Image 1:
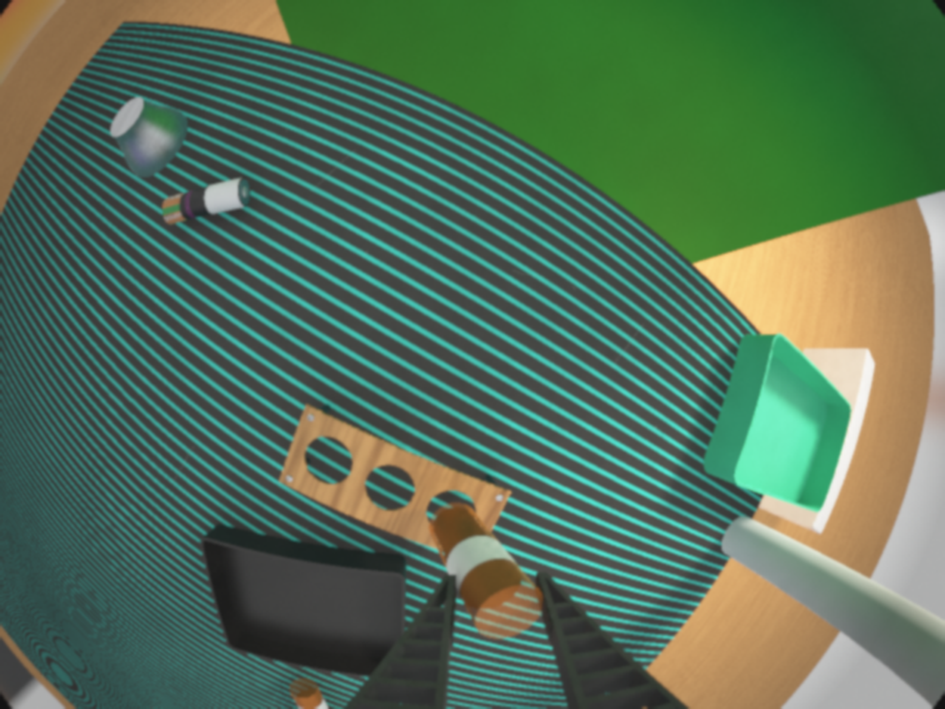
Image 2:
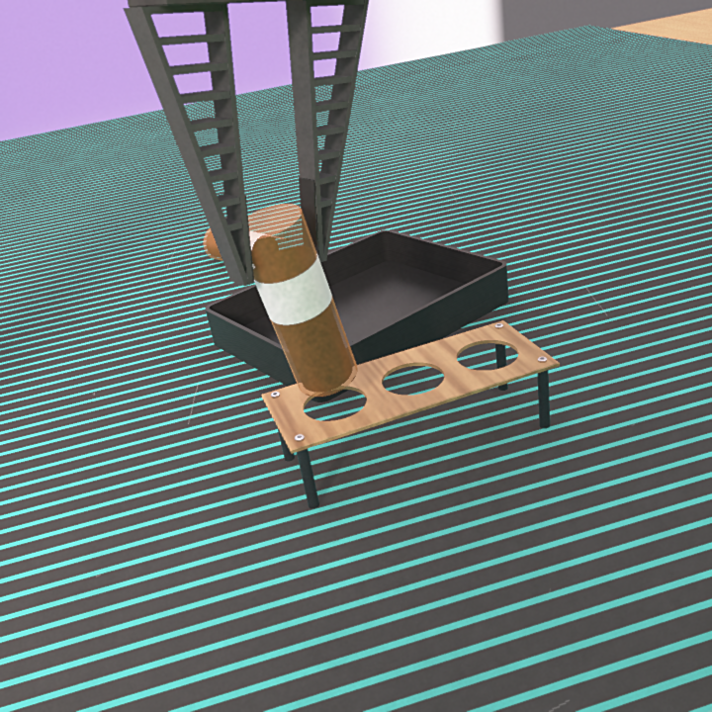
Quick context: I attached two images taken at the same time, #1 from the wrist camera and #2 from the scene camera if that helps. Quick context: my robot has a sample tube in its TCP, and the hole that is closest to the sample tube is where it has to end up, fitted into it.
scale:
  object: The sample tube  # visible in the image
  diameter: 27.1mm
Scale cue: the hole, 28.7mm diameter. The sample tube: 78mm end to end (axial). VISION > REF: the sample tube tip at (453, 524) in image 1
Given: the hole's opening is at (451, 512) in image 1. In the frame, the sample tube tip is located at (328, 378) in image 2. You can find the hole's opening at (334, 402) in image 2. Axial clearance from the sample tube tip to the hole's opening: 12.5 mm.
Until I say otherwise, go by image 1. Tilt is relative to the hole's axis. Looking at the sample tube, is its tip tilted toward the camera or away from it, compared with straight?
toward
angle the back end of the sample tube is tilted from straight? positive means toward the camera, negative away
-2°
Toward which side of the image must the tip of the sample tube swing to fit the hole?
Right
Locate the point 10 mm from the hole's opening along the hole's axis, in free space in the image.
(452, 520)
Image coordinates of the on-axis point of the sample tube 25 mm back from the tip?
(466, 546)
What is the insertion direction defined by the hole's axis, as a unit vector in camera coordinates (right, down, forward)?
[-0.13, -0.01, 0.99]
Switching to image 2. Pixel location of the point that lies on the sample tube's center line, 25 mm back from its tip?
(310, 332)
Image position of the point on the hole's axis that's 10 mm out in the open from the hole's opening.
(331, 383)
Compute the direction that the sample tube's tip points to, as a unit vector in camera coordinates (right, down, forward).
[0.28, 0.78, 0.56]
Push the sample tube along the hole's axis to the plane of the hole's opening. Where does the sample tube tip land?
(332, 402)
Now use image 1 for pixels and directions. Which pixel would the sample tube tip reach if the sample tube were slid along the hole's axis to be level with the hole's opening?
(451, 514)
